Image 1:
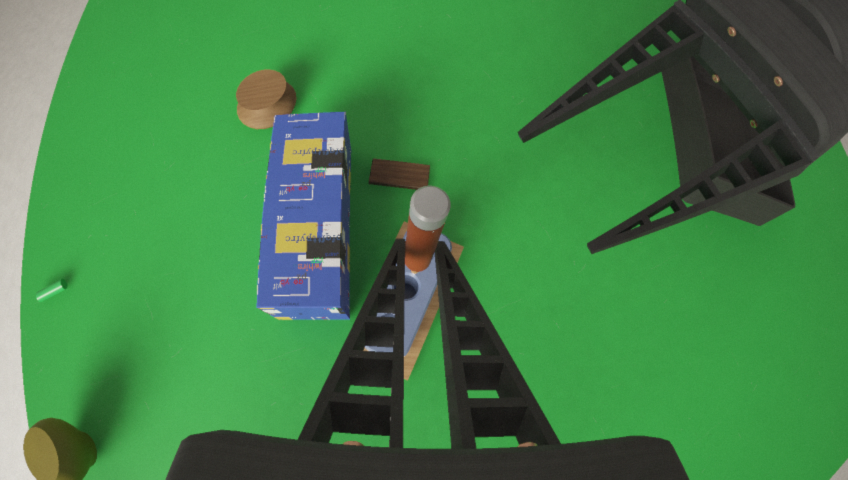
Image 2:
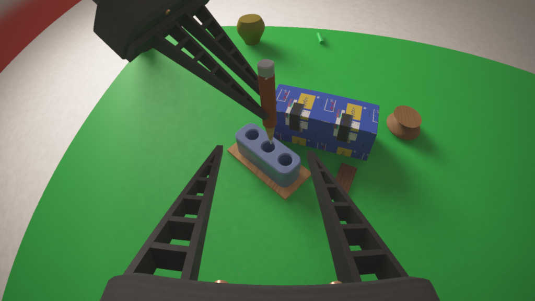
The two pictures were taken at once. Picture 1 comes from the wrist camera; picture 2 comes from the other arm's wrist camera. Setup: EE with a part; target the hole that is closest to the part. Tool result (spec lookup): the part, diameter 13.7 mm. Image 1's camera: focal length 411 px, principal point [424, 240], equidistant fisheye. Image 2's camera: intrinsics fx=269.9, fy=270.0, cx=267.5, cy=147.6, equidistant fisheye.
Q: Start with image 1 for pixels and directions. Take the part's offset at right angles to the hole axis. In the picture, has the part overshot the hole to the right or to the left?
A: It has overshot to the right.

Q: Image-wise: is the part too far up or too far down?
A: Too far up
